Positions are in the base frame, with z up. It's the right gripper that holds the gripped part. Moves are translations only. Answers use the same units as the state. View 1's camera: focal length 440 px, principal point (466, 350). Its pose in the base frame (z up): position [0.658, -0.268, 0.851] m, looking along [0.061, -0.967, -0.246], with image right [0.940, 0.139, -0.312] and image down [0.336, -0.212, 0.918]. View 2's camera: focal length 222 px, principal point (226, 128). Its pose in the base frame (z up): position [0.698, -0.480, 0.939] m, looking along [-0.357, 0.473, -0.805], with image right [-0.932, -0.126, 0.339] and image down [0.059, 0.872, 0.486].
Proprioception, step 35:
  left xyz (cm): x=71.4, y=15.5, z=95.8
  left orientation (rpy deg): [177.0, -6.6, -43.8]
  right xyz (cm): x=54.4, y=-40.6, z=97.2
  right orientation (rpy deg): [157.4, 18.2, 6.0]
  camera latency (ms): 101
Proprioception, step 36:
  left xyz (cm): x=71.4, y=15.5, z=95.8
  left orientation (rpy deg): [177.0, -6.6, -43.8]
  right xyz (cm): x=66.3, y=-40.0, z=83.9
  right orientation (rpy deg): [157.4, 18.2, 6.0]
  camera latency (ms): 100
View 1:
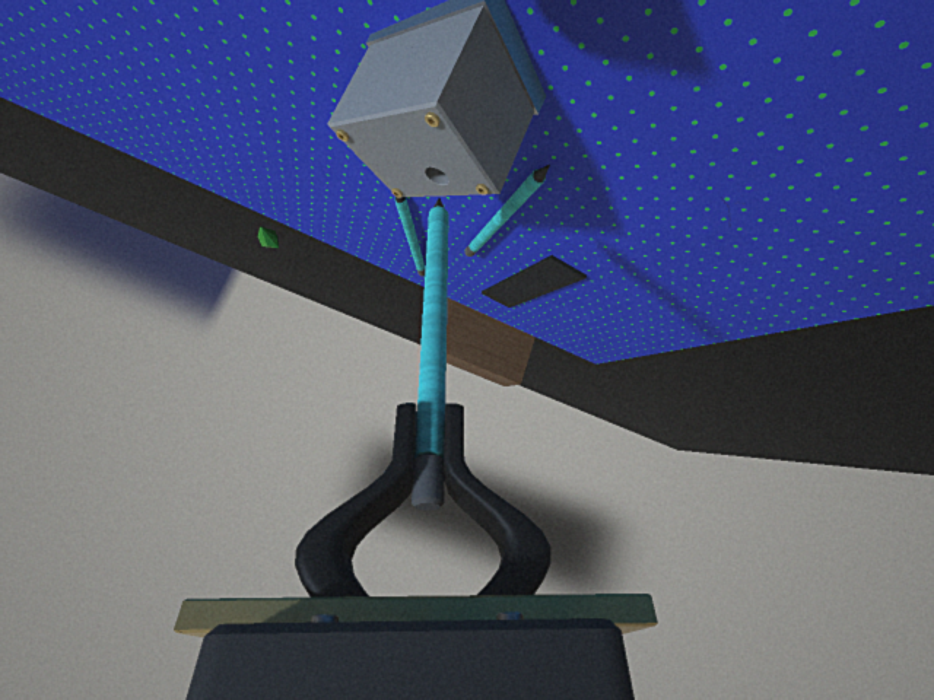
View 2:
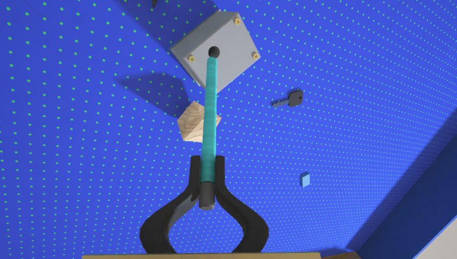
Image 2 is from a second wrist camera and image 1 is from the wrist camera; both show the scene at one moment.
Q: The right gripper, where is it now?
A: x=66.3, y=-40.0, z=83.9
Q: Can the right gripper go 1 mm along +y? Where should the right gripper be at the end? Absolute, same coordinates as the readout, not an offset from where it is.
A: x=66.3, y=-39.9, z=83.9
